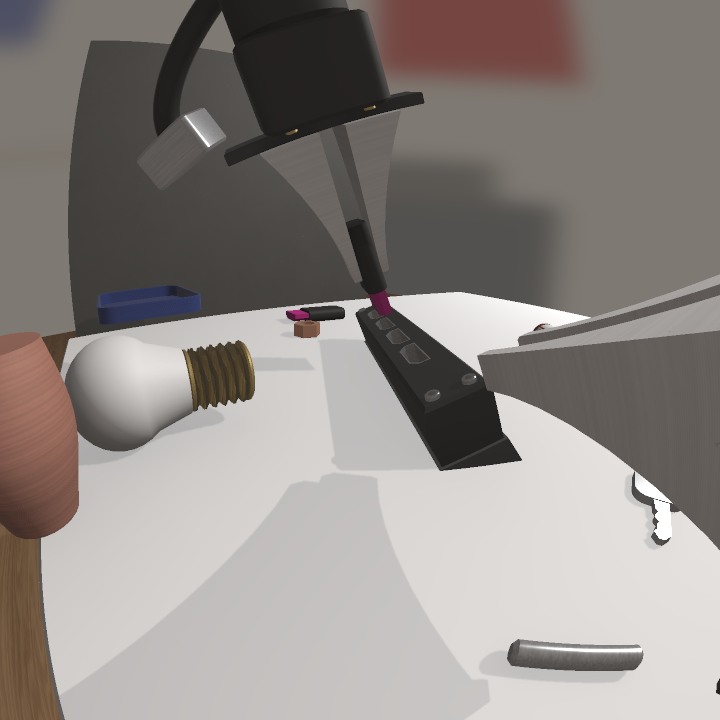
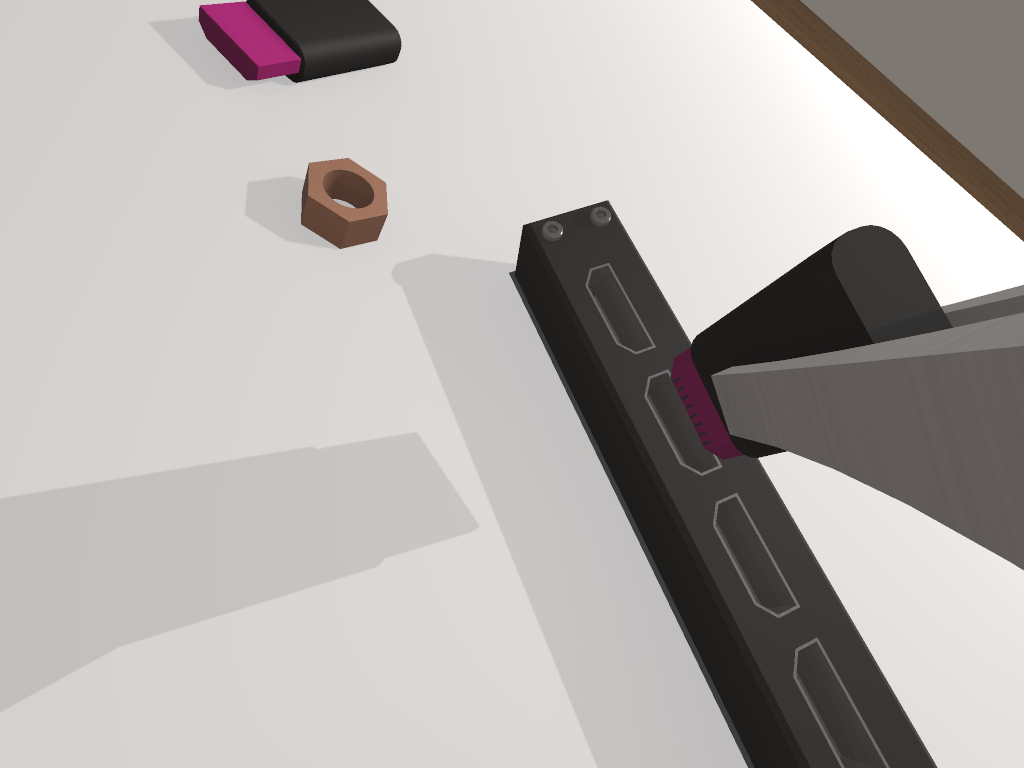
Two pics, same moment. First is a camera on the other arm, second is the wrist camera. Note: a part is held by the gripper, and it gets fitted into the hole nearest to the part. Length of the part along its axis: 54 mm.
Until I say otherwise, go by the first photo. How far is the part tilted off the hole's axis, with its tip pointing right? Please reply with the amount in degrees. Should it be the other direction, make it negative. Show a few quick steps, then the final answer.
Tip at (381, 308)
50 mm back along its center line: (354, 229)
If it were straight, that would be at (350, 229)
The difference has a component of 3.1 px right
At about 1.8 px/mm, that's 3.1 / 1.8 = 1.7 mm
Its back end leans asin(1.7 / 50) = 2° that way, so its tip points left
Answer: -2
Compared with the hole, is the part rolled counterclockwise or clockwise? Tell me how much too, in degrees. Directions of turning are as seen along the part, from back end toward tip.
counterclockwise, 1°
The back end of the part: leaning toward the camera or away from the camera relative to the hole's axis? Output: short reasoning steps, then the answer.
If it were straight, the part would be seen about 77° from end-on
It's seen about 68° from end-on
Its back end leans 77 - 68 = 9° toward the camera, so its tip points away from the camera
Answer: toward
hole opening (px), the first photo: (384, 323)
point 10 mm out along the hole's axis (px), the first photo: (378, 308)
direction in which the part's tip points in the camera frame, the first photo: [0.32, 0.82, 0.48]
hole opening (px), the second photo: (678, 423)
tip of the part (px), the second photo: (700, 407)
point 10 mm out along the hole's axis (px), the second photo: (694, 407)
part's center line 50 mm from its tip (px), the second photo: (881, 327)
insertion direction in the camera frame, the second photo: [-0.09, 0.39, 0.92]
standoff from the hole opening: 9.4 mm
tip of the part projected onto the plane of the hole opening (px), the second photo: (684, 421)
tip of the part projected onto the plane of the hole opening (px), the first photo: (386, 322)
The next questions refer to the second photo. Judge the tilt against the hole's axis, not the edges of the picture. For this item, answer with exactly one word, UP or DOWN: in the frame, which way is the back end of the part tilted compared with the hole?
DOWN
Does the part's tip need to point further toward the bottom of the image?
Yes
